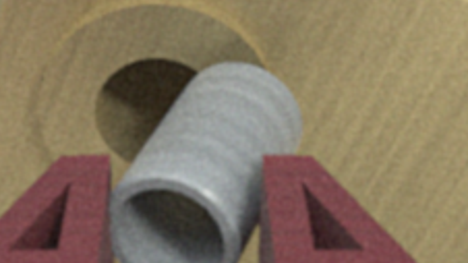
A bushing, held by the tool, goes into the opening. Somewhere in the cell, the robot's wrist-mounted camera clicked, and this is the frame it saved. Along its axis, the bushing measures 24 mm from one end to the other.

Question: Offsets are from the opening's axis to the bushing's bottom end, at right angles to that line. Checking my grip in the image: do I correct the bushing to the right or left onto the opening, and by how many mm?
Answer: Left, 9 mm
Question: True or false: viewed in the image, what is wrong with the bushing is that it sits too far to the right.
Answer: True
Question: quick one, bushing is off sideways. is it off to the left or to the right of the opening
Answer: to the right
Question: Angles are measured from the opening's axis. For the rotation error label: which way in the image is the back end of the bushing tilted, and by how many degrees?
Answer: Left, 18°
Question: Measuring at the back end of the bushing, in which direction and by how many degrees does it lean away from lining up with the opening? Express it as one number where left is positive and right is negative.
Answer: +18°
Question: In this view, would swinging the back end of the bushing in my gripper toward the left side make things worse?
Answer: Yes
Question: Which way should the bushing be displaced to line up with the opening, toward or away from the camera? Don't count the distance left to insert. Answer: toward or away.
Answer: away
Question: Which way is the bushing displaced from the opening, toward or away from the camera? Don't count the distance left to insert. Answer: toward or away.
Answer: toward
